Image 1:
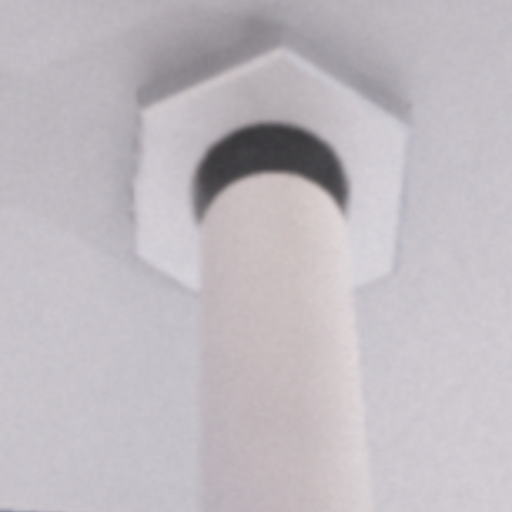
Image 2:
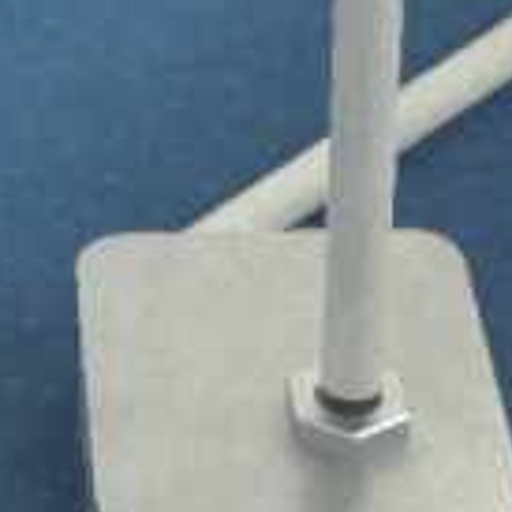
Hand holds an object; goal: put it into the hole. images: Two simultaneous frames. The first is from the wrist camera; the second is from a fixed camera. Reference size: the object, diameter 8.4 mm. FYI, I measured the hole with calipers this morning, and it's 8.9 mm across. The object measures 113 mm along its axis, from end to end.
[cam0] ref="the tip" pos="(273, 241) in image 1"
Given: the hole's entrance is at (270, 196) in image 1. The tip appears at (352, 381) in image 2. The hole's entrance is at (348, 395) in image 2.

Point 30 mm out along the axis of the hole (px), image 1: (279, 444)
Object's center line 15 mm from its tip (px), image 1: (277, 361)
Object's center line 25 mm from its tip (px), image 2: (358, 224)
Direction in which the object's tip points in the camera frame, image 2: [0.02, 0.90, 0.43]
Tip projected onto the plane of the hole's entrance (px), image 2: (351, 401)
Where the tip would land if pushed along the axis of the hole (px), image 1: (272, 217)
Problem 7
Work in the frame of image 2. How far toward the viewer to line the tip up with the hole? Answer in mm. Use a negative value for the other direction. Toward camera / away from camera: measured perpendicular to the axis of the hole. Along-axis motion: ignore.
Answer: -1.3
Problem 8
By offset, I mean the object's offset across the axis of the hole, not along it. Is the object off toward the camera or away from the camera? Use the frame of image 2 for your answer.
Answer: toward the camera
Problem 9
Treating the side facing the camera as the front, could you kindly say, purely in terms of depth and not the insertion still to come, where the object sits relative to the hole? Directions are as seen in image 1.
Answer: Behind it
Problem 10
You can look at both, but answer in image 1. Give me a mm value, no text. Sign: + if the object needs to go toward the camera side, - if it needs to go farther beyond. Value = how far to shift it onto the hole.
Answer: 1.3
